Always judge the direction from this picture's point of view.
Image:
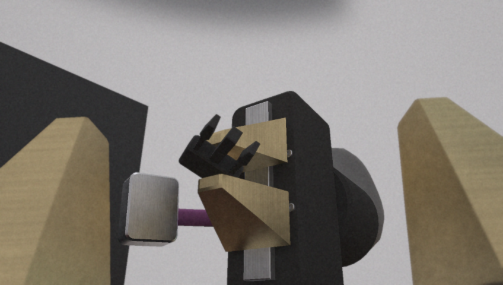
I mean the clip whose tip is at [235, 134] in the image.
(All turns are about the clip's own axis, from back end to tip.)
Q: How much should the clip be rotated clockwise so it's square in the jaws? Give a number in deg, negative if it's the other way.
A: -27
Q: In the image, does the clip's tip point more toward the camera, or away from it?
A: Toward
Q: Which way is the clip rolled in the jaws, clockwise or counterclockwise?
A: Clockwise
